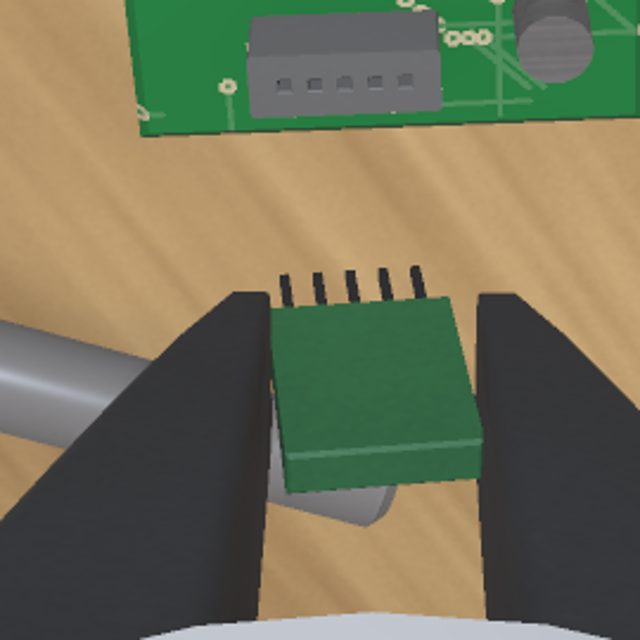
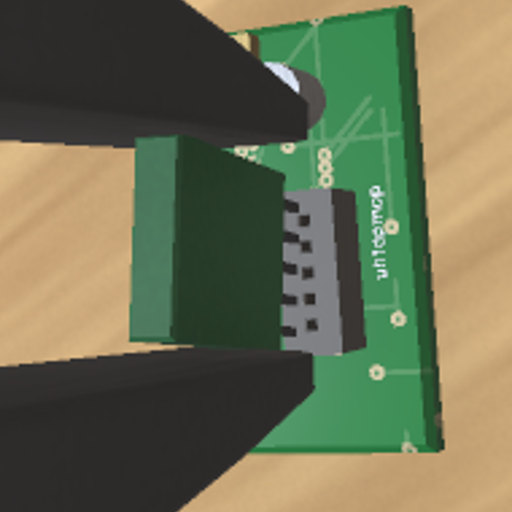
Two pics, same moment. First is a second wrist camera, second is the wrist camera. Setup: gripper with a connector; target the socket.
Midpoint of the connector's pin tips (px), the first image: (349, 274)
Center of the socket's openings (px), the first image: (344, 84)
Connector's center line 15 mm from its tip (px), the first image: (371, 392)
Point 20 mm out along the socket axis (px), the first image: (340, 218)
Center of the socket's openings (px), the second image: (308, 272)
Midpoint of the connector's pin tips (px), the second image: (293, 269)
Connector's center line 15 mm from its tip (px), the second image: (211, 250)
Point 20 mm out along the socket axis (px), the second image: (219, 279)
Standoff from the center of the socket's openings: 19 mm
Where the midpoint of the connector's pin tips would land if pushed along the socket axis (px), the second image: (368, 265)
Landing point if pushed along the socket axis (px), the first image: (352, 146)
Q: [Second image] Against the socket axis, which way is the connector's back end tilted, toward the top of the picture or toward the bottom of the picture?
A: Up
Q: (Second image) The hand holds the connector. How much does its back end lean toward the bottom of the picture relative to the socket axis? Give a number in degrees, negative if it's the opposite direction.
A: -7
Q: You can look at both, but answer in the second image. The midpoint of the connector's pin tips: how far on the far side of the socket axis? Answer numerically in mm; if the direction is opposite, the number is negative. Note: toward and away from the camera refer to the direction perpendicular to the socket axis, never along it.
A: -6
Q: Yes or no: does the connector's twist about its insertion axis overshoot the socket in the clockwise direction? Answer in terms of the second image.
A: Yes
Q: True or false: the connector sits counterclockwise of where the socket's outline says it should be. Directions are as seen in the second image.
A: False.
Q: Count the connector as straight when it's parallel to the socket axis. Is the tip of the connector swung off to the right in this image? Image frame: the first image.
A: No.
